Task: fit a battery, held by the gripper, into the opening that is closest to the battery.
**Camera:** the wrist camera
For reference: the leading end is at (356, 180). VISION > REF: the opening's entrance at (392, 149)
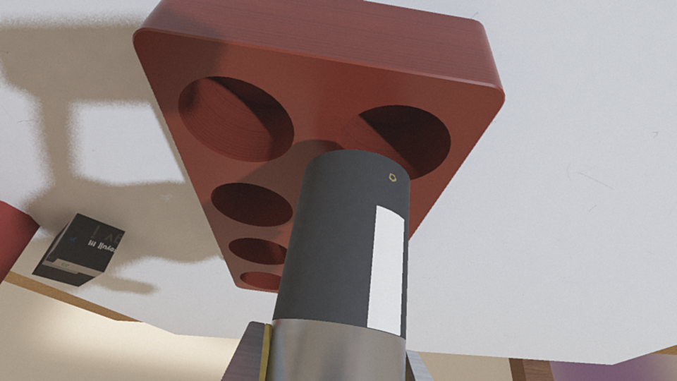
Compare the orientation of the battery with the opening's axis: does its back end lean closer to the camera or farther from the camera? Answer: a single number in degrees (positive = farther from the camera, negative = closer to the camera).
5

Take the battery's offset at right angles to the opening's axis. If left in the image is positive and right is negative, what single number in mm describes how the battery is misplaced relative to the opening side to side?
+10.9 mm

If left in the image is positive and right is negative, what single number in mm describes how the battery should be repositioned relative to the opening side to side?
-10.9 mm

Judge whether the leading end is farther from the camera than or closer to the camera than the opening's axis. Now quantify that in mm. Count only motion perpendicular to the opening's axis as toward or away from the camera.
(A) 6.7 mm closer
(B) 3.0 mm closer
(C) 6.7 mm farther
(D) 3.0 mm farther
D

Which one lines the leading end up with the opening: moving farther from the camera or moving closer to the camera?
closer

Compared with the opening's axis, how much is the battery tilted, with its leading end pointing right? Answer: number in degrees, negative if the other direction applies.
3

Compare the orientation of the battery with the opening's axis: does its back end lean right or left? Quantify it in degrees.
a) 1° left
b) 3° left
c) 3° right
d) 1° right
b
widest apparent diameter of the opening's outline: 114 px
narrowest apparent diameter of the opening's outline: 77 px
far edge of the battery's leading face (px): (357, 205)
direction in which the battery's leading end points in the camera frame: [0.13, -0.86, 0.49]
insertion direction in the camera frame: [0.09, -0.82, 0.57]
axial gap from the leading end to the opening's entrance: 11.0 mm
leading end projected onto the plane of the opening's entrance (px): (358, 154)
